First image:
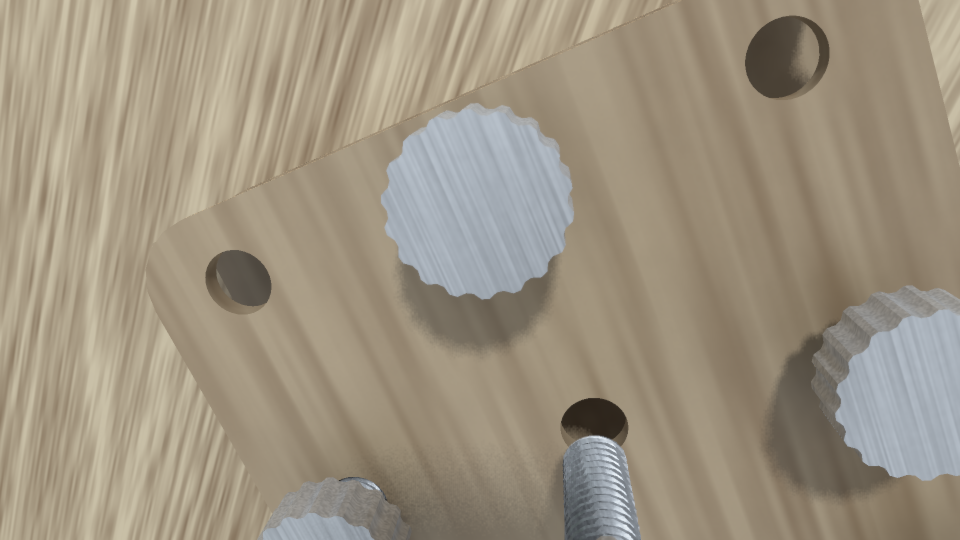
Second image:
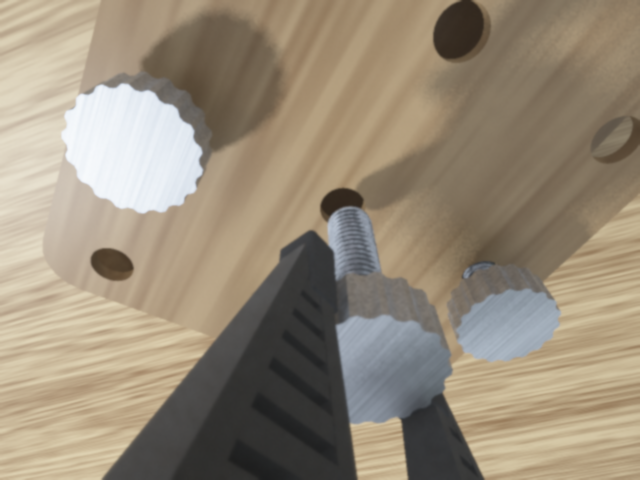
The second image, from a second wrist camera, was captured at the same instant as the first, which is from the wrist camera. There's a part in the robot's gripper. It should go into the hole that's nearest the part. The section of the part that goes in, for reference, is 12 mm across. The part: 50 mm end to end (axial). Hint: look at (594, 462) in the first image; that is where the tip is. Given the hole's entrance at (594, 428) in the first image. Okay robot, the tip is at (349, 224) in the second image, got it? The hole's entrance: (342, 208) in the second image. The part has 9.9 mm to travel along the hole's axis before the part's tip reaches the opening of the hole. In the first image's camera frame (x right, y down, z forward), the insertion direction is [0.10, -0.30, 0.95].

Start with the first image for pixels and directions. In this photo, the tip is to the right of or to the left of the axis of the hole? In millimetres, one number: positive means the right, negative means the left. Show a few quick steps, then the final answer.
Tip at (594, 462), hole at (594, 428)
Gap along the axis ≈ 9.9 mm
Pushed straight in, it lands at (591, 434)
Its miss has a component of 3.3 px to the left
Scale that way ≈ 5.12 px/mm
Offset = 3.3 / 5.12 = 0.6 mm
So: -0.6

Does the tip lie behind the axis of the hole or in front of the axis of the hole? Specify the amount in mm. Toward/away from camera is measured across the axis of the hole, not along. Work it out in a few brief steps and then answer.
The first image: tip at (594, 462), hole at (594, 428)
The second image: tip at (349, 224), hole at (342, 208)
Let g be the gap along the axis, d the offset away from the first image's camera, and s the offset to the right in the first image
s ≈ -0.6 mm
In the first image it looks 6.1 mm out along the axis: 0.5 g + 0.86 d = 6.1
In the second image it looks 4.6 mm out along the axis: 0.49 g - 0.54 d - 0.68 s = 4.6
Solving: g = 10.0 mm, d = 1.3 mm
So: Behind, 1.3 mm
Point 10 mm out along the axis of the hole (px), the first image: (597, 456)
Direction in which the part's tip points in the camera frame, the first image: [0.10, -0.30, 0.95]
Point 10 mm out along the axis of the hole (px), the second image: (344, 226)
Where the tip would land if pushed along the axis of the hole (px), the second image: (347, 206)

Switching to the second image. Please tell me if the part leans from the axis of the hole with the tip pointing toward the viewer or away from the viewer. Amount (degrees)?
0°
